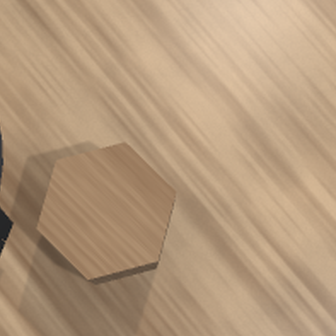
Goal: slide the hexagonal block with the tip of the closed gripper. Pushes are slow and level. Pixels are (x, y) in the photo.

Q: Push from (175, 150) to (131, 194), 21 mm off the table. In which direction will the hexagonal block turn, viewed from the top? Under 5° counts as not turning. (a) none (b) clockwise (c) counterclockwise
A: a
